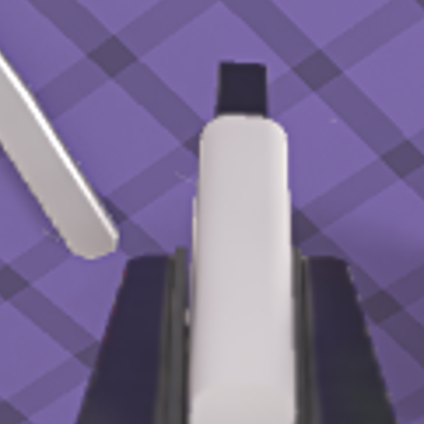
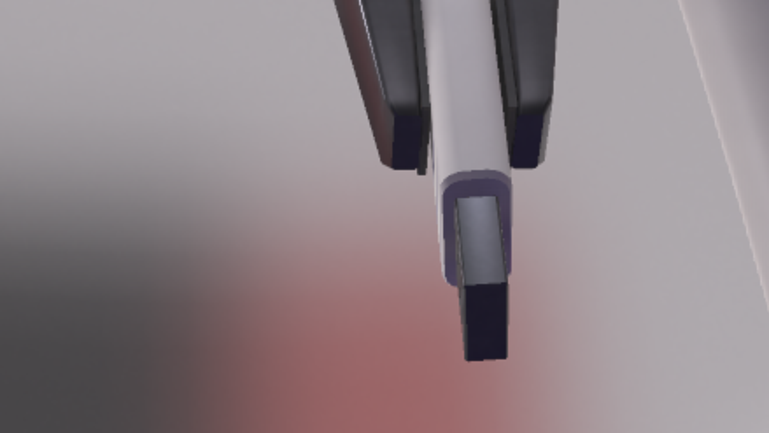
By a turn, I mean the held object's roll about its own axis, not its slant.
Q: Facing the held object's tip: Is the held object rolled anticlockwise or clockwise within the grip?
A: anticlockwise
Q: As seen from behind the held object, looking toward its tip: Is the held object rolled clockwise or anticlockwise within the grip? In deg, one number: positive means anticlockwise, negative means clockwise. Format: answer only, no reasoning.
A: -5
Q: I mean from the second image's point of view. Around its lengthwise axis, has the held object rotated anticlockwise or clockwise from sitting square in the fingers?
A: anticlockwise
